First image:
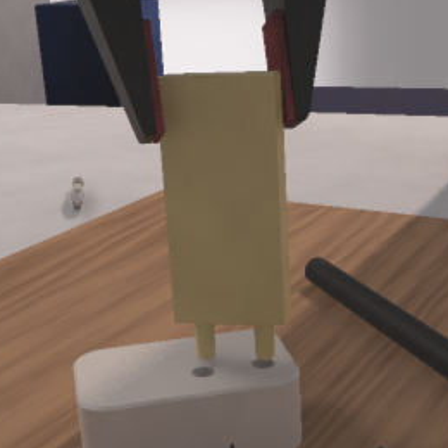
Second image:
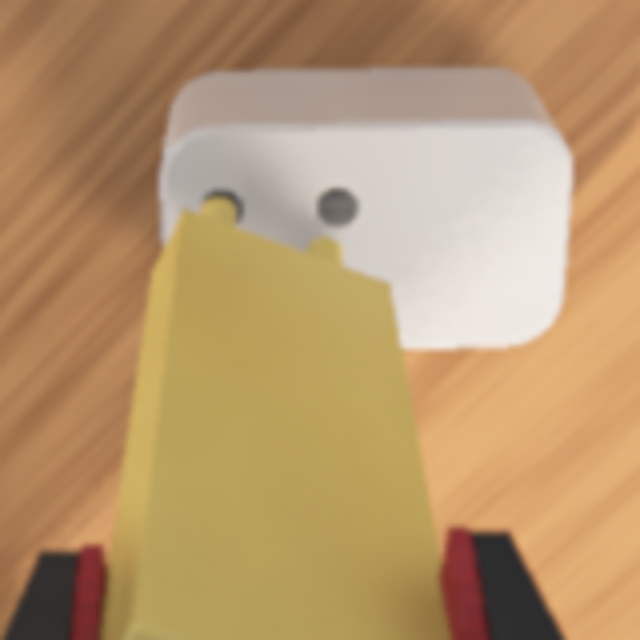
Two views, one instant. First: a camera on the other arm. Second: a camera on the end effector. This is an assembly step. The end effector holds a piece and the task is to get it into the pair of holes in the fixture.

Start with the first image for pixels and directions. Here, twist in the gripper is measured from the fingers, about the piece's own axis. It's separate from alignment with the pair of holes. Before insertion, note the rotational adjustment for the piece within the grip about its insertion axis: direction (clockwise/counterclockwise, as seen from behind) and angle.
Counterclockwise, 23.9°
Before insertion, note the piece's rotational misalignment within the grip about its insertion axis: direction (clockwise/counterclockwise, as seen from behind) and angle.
Clockwise, 23.9°
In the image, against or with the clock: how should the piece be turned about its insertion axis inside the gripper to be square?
against the clock
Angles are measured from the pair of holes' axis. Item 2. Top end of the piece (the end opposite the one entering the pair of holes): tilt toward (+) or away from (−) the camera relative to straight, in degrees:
-2.7°
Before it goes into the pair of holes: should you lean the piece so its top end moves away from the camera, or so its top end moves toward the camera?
toward
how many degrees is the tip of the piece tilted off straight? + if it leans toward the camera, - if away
+2.7°
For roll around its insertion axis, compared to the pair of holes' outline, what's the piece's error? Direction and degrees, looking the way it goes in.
Clockwise 23.9°
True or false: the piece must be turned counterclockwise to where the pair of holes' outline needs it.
True
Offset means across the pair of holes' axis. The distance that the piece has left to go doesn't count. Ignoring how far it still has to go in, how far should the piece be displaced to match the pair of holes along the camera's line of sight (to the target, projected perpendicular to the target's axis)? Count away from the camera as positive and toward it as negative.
-2.8 mm
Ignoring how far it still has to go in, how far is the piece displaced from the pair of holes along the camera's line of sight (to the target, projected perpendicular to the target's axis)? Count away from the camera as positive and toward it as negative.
+2.8 mm
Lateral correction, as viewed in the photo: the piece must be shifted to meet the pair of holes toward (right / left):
Left
